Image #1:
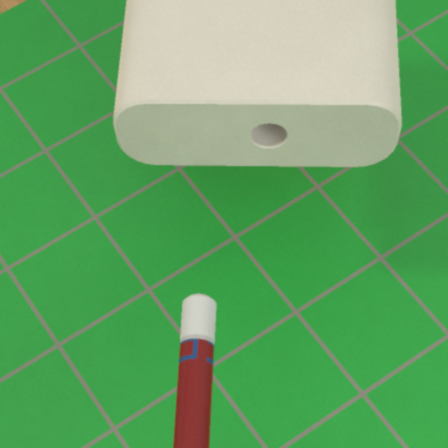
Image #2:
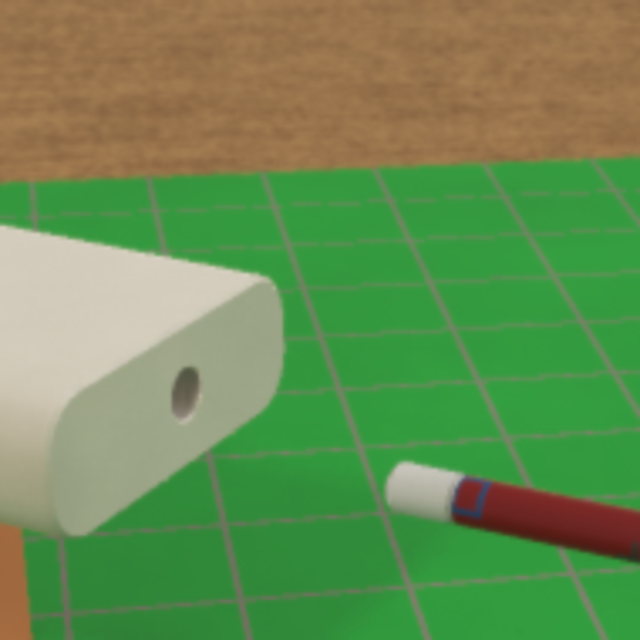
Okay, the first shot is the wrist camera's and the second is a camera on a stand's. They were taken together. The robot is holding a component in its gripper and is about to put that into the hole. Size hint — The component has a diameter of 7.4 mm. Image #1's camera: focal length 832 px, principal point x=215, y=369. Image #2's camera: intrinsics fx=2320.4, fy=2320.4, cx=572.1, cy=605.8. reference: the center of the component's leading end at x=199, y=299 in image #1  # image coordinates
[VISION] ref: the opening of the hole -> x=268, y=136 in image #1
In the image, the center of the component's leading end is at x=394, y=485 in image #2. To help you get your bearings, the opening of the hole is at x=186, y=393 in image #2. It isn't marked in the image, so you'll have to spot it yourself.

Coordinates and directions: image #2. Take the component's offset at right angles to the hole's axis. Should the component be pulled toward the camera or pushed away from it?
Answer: pushed
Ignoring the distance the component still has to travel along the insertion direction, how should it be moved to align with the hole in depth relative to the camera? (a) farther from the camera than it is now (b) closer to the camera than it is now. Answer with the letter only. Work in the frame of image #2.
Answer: a
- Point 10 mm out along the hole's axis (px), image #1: x=268, y=171
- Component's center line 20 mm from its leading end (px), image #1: x=194, y=384
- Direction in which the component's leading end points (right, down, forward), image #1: [0.04, -0.92, 0.40]
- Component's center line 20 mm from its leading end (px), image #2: x=519, y=512
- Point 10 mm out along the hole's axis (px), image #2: x=242, y=405
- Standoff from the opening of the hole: 43.7 mm
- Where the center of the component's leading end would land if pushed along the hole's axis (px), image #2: x=136, y=428
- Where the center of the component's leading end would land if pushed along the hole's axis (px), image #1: x=209, y=136
